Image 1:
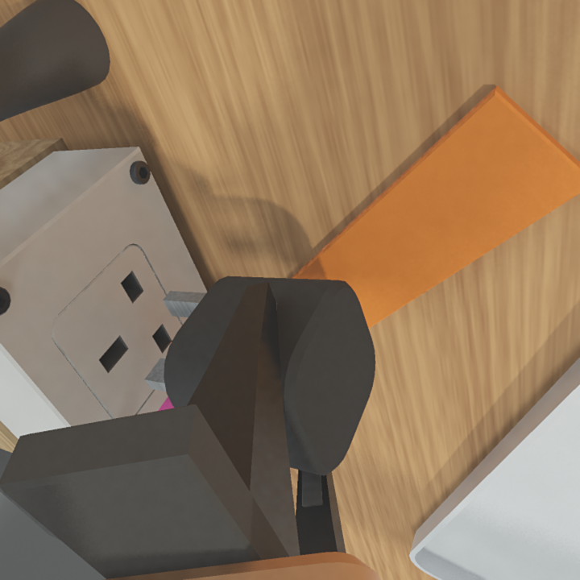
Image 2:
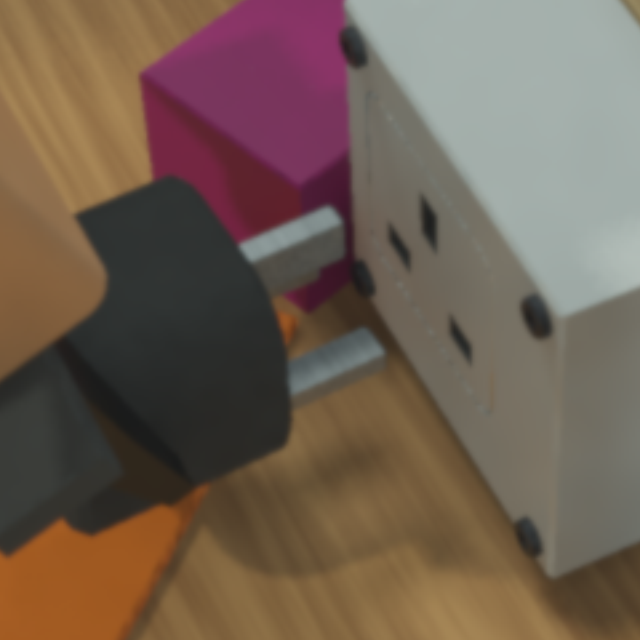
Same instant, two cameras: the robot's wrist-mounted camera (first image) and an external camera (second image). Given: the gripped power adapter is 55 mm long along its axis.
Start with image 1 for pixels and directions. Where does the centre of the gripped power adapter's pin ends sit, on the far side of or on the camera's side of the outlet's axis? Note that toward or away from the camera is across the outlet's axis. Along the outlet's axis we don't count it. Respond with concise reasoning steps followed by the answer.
Image 1: tip at (169, 353), outlet at (129, 335)
Image 2: tip at (341, 262), outlet at (429, 254)
Let g be the gap along the axis, d the offset away from image 1's camera, and s the offset downward in image 1
s ≈ 3.0 mm
In image 1 it looks 11.9 mm out along the axis: 0.72 g + 0.7 d - 0.01 s = 11.9
In image 2 it looks 13.4 mm out along the axis: 0.96 g + 0.28 d - 0.08 s = 13.4
Solving: g = 13.2 mm, d = 3.5 mm
Answer: far side
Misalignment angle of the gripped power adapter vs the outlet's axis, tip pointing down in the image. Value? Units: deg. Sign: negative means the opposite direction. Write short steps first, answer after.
Tip at (169, 353)
50 mm back along its center line: (321, 374)
If it were straight, that would be at (324, 382)
The difference has a component of 6.8 px up in the image
At about 4.13 px/mm, that's 6.8 / 4.13 = 1.6 mm
Its back end leans asin(1.6 / 50) = 2° that way, so its tip points down in the image
Answer: +2
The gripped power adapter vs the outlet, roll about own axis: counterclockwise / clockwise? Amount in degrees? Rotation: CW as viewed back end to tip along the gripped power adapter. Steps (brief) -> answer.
Across its tip, its midline runs from (146, 384) to (189, 325)
Matched to the outlet, that would run from (146, 383) to (190, 325)
So it's rolled about 1° counterclockwise
Answer: 1° counterclockwise
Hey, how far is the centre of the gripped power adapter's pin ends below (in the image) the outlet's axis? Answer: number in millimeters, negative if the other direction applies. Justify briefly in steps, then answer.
Tip at (169, 353), outlet at (129, 335)
Gap along the axis ≈ 13.3 mm
Pushed straight in, it lands at (135, 347)
Its miss has a component of 10.2 px down in the image
Scale that way ≈ 3.37 px/mm
Offset = 10.2 / 3.37 = 3.0 mm
Answer: +3.0
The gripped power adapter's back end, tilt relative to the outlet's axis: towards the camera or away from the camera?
towards
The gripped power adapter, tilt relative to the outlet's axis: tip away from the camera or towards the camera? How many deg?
3° away
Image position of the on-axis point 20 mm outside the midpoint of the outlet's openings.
(181, 344)
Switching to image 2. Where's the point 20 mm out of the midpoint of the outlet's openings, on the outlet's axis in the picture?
(314, 298)
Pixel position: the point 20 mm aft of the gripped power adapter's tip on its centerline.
(228, 311)
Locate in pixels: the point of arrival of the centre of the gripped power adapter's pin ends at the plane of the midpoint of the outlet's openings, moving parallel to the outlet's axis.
(416, 233)
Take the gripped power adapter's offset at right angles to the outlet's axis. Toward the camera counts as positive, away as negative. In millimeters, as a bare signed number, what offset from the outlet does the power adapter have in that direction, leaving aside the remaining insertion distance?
-2.5
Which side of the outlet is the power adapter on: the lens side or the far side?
the far side
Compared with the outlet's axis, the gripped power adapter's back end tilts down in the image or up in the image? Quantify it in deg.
3° down
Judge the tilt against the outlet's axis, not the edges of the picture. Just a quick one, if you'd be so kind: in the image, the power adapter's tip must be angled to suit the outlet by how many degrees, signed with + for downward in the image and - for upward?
+3°
